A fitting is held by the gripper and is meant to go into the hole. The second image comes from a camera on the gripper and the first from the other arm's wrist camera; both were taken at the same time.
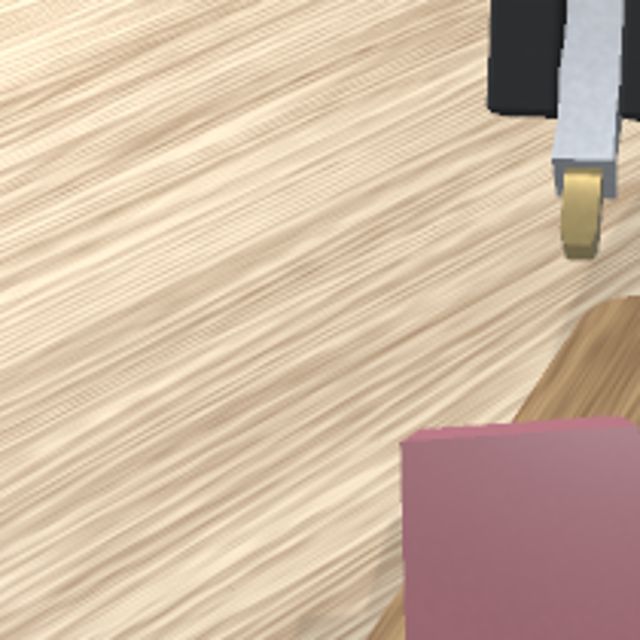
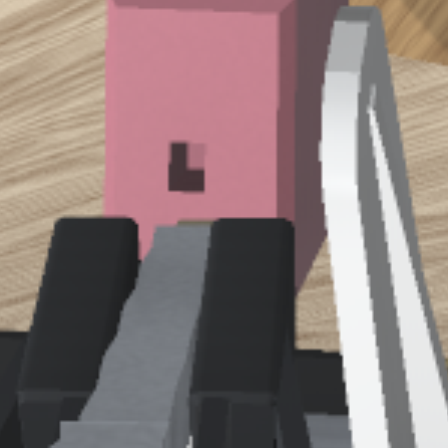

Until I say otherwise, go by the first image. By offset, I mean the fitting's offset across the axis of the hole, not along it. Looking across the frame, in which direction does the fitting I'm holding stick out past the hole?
To the right.
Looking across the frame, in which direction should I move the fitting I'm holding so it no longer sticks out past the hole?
To the left.
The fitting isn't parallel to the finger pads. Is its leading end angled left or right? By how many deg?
0 degrees
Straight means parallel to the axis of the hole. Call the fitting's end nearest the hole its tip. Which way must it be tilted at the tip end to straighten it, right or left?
right
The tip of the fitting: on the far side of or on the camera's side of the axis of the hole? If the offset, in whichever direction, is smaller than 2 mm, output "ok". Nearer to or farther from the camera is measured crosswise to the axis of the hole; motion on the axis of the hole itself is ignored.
ok
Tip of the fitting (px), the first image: (578, 252)
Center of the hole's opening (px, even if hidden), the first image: (520, 467)
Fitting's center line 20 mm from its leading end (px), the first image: (596, 43)
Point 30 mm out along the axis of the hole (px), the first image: (505, 139)
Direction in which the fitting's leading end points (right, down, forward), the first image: [-0.10, 0.96, -0.28]
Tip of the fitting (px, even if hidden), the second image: (199, 241)
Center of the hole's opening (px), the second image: (187, 167)
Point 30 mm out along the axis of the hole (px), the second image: (88, 288)
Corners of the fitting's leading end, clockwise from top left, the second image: (185, 222), (213, 222), (212, 260), (184, 260)
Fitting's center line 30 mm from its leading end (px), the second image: (147, 403)
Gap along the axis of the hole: 18.7 mm
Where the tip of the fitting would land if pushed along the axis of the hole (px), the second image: (248, 170)
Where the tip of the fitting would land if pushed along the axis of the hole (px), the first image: (590, 462)
